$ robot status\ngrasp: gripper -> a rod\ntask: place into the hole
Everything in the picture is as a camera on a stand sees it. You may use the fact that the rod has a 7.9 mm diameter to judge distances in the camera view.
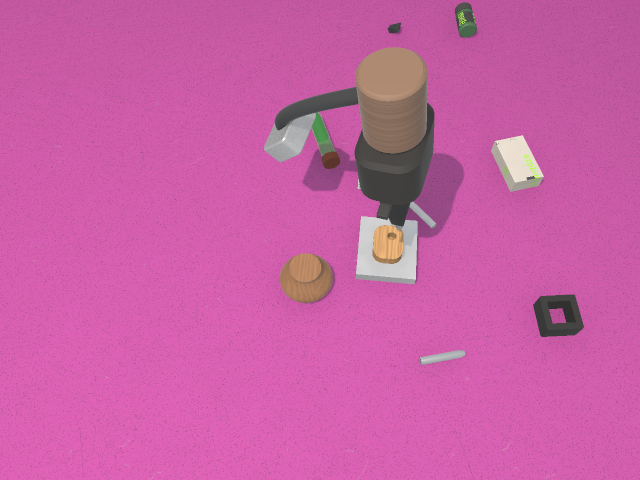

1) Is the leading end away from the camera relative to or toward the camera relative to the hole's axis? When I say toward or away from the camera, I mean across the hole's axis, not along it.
Away

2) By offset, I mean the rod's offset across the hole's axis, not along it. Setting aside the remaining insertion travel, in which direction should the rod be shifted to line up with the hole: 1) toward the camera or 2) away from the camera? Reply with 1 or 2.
1

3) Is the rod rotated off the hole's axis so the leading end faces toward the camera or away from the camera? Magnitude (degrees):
Unclear from this view: probably between 24° toward and 41° away. I'd look again from closer, or from another side.

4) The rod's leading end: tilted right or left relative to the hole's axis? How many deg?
Hard to tell from this view: probably between 39° left and 26° right. A closer look or another angle would help.
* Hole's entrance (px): [391, 236]
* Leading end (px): [398, 228]
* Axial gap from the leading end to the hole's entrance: 8.2 mm
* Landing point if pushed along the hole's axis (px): [398, 231]
